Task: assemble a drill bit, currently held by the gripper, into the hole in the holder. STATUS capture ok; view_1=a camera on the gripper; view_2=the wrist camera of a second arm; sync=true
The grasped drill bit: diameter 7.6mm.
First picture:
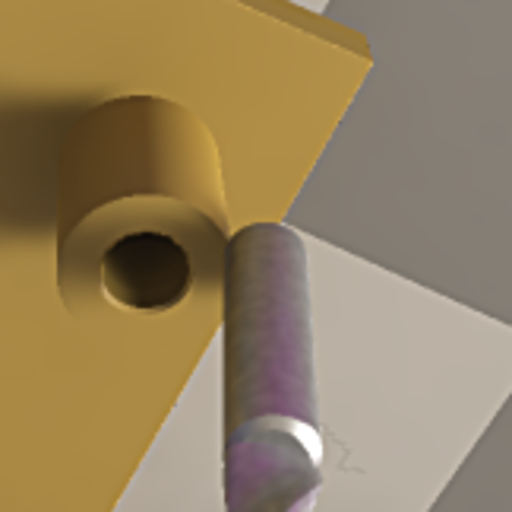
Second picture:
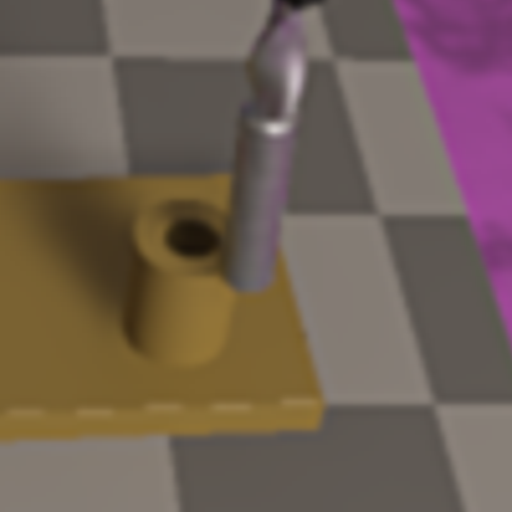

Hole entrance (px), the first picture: (145, 273)
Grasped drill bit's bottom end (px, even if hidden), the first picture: (265, 254)
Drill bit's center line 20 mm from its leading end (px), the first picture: (270, 388)
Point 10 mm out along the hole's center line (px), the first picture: (149, 337)
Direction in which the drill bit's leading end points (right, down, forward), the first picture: [0.00, -0.37, 0.93]
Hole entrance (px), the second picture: (190, 237)
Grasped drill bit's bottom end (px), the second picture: (245, 278)
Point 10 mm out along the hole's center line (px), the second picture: (199, 186)
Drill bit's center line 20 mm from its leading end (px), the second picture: (261, 166)
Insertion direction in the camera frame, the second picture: [-0.07, 0.71, 0.70]
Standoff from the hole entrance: 0 mm
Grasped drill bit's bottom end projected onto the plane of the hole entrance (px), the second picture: (245, 280)
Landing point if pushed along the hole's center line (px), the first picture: (264, 252)
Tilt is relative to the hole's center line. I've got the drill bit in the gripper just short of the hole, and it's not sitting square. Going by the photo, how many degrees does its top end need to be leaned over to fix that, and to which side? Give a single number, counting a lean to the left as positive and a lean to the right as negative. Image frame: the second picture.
-3°
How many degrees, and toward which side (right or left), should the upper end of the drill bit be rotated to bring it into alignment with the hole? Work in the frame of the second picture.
3° to the right
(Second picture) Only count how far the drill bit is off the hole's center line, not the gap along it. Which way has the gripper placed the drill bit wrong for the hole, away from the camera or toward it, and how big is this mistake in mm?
Toward the camera, 6 mm.
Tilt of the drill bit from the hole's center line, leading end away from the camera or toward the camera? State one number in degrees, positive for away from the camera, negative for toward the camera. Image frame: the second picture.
-3
